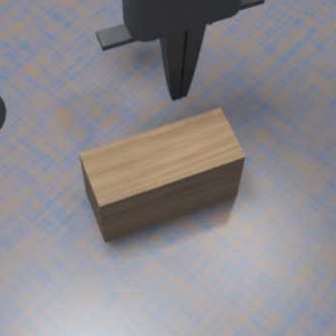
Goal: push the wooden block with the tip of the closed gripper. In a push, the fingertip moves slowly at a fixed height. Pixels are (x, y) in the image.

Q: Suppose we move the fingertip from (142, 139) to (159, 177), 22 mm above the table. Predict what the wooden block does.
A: It slides along with almost no turn.

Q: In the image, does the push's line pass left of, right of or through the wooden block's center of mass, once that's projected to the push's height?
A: Through it
